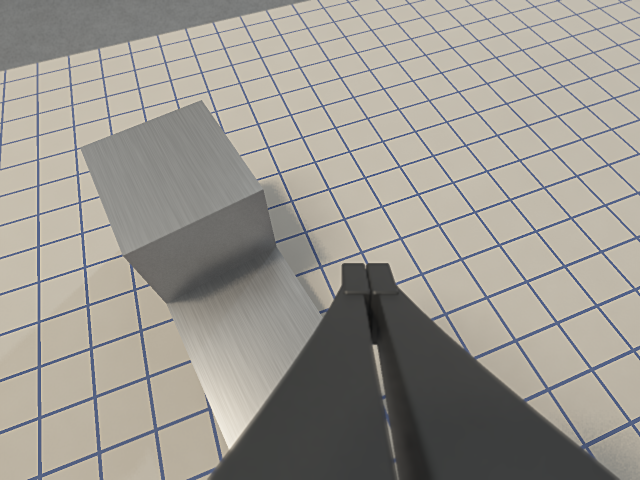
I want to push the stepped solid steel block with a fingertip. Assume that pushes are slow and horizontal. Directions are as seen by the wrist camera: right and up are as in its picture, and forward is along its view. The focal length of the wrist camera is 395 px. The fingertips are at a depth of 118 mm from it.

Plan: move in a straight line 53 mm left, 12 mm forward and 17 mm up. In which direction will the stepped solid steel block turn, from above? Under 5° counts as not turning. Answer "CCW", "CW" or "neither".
neither

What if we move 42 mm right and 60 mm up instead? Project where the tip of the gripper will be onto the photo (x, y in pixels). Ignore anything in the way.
(506, 86)

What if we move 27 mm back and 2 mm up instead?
(378, 291)

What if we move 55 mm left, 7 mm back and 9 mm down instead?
(172, 321)

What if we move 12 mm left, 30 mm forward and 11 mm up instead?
(324, 247)

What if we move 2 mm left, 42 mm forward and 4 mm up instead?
(348, 263)

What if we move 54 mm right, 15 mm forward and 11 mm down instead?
(518, 314)
